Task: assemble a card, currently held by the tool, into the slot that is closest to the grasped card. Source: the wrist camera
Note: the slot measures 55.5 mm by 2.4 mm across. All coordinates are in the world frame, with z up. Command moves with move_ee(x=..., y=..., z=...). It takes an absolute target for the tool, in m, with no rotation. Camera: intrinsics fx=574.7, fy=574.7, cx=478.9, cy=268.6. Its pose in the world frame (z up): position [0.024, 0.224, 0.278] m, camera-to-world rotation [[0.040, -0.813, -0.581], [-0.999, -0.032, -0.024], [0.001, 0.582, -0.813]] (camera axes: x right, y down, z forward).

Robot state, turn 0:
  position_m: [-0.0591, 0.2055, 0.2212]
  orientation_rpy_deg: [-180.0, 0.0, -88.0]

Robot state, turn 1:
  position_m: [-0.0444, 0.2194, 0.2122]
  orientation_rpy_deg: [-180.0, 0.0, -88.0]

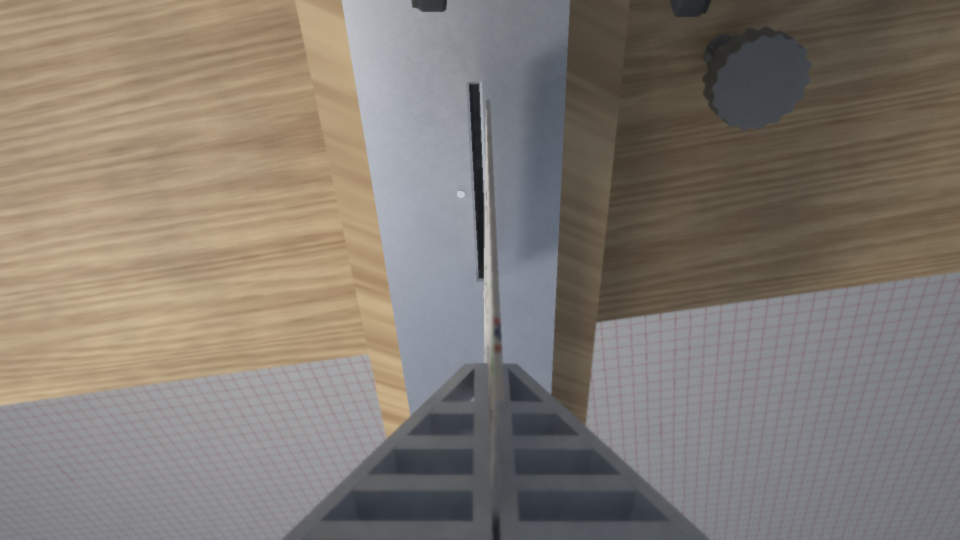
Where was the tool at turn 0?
[-0.0591, 0.2055, 0.2212]
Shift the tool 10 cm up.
move_ee(x=-0.0444, y=0.2194, z=0.3122)
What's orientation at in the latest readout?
[-180.0, 0.0, -88.0]
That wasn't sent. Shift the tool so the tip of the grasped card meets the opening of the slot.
move_ee(x=-0.0444, y=0.2212, z=0.2048)
